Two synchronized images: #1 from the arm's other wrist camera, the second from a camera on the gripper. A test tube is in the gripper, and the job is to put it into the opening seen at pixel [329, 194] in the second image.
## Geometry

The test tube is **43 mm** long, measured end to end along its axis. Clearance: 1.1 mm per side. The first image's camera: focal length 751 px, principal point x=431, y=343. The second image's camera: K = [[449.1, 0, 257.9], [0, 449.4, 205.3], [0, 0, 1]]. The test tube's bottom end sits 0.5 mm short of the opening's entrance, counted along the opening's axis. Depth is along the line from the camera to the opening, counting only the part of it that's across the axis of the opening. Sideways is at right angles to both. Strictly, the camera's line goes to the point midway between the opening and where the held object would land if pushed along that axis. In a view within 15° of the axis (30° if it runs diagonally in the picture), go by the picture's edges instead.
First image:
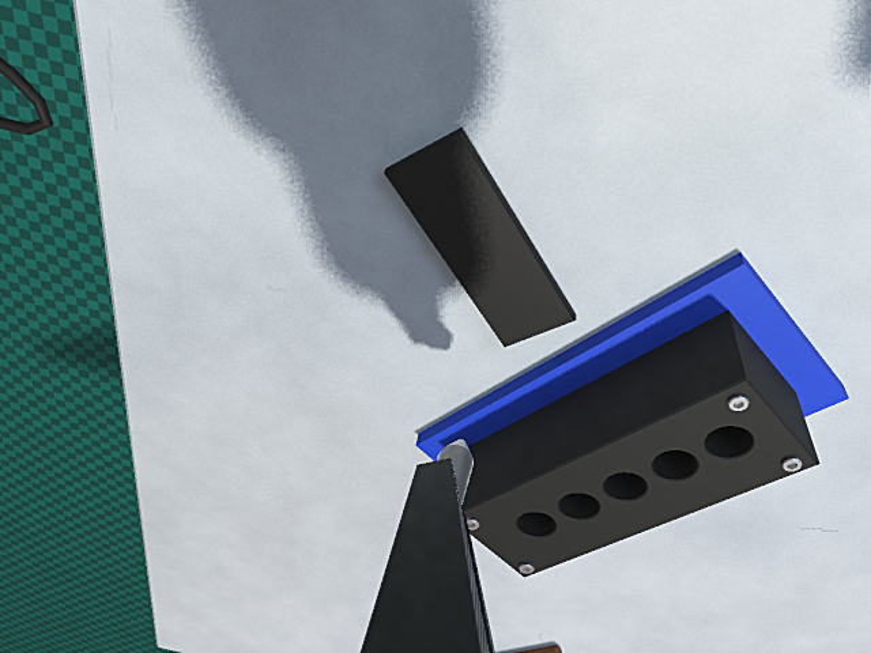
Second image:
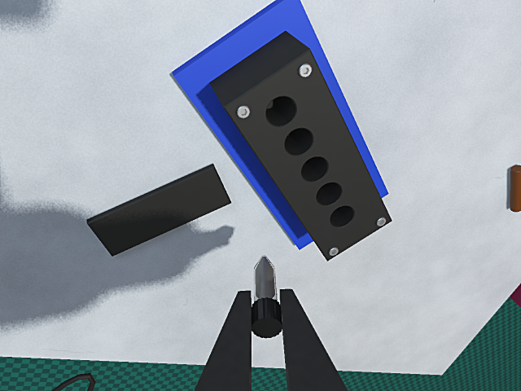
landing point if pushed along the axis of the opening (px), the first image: x=461, y=441

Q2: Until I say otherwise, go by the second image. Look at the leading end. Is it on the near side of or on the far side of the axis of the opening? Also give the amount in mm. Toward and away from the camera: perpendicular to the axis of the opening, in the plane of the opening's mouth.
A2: 13.3 mm to the far side

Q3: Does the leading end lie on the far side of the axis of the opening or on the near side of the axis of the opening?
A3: far side
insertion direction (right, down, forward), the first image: [0.14, -0.63, 0.76]
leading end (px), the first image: x=461, y=442
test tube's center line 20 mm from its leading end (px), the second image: x=265, y=286

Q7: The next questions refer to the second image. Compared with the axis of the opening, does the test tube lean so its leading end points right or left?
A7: right
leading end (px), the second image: x=263, y=256
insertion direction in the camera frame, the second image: [-0.27, -0.54, 0.79]

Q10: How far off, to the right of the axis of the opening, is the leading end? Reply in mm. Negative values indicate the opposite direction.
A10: -41.4

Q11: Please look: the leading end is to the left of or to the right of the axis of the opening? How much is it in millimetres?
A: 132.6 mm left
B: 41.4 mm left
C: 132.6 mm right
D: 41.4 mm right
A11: B
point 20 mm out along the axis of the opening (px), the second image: x=347, y=219
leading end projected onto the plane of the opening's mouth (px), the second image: x=263, y=256
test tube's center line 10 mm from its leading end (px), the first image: x=455, y=461
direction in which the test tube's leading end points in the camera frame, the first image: [0.20, -0.41, 0.89]
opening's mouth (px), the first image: x=578, y=507

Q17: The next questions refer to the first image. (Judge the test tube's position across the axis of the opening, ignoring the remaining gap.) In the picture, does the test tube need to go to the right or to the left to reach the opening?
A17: It needs to go to the right.

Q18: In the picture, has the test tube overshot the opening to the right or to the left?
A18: It has overshot to the left.

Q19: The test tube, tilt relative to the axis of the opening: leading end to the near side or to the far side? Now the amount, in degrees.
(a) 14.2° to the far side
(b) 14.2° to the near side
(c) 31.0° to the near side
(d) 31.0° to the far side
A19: a

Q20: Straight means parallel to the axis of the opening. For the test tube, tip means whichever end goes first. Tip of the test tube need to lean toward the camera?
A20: Yes
